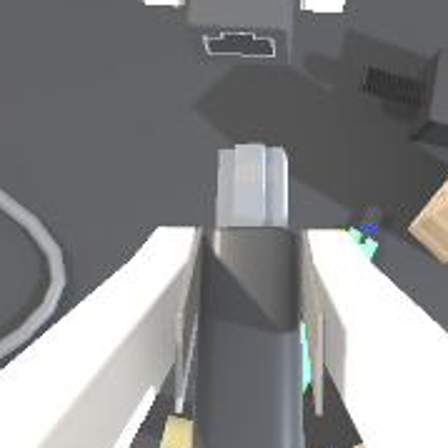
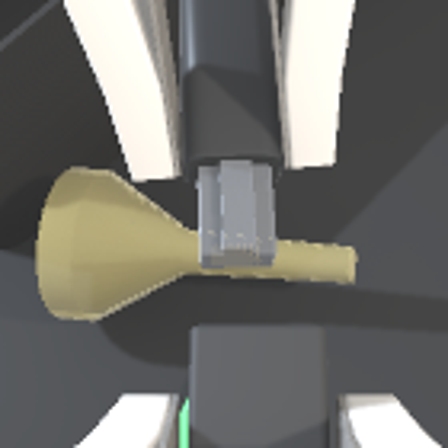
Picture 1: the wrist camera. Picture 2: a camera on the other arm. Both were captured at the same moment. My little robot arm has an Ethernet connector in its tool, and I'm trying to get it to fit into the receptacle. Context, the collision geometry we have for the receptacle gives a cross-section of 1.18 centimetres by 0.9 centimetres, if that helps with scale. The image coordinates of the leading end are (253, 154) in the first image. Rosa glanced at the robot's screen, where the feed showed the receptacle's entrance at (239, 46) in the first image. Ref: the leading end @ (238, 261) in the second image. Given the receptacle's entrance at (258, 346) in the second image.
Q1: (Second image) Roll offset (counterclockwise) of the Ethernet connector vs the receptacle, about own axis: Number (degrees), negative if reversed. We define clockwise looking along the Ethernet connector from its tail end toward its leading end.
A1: +5
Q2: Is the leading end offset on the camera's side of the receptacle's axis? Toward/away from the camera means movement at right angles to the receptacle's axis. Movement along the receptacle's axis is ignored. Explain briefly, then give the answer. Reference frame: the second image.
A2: The second image: leading end at (238, 261), receptacle at (258, 346)
The first image: leading end at (253, 154), receptacle at (239, 46)
Let g be the gap along the axis, d the offset away from the second image's camera, and s the offset to the right in the second image
s ≈ -3.0 mm
In the second image it looks 12.9 mm out along the axis: 0.95 g - 0.32 d = 12.9
In the first image it looks 19.3 mm out along the axis: 0.92 g + 0.39 d + 0.05 s = 19.3
Solving: g = 16.9 mm, d = 9.9 mm
Answer: No
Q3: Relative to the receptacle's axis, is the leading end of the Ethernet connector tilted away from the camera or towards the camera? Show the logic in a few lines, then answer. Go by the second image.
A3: Leading end at (238, 261)
30 mm back along its center line: (229, 91)
If it were straight, that would be at (240, 98)
The difference has a component of 7.3 px towards the camera
At about 3.13 px/mm, that's 7.3 / 3.13 = 2.3 mm
Its tail end leans asin(2.3 / 30) = 4° that way, so its leading end points away from the camera
Answer: Away
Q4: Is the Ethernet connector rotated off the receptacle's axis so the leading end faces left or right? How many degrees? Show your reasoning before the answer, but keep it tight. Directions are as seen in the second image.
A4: Leading end at (238, 261)
30 mm back along its center line: (229, 91)
If it were straight, that would be at (240, 98)
The difference has a component of 10.6 px left
At about 5.88 px/mm, that's 10.6 / 5.88 = 1.8 mm
Its tail end leans asin(1.8 / 30) = 3° that way, so its leading end points right
Answer: 3 degrees right
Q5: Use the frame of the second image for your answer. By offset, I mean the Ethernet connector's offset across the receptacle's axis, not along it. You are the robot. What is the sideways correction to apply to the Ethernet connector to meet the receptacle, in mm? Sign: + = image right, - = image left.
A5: +3.0 mm
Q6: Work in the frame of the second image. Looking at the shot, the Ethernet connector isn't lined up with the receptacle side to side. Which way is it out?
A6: Left
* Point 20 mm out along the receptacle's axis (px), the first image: (230, 154)
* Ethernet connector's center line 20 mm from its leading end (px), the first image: (251, 267)
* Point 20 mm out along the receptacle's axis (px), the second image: (258, 215)
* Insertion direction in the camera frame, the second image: [0.00, 0.84, -0.54]
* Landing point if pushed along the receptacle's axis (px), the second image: (237, 368)
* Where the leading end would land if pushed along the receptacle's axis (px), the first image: (260, 68)
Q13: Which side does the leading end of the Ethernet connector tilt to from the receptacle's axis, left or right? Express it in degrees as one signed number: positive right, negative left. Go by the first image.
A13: -3
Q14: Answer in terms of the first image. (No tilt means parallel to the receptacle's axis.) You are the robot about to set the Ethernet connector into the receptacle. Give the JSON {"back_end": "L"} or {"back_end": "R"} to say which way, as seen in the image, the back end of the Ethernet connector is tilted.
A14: {"back_end": "R"}
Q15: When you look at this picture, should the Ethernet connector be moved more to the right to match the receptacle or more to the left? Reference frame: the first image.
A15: left
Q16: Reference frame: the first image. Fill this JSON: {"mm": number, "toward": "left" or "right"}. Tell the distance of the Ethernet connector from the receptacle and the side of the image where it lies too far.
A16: {"mm": 4.1, "toward": "right"}
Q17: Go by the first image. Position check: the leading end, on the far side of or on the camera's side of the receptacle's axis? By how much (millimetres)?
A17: 9.5 mm to the far side
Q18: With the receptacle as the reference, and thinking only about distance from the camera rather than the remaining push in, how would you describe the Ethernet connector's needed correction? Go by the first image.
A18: Closer to the camera
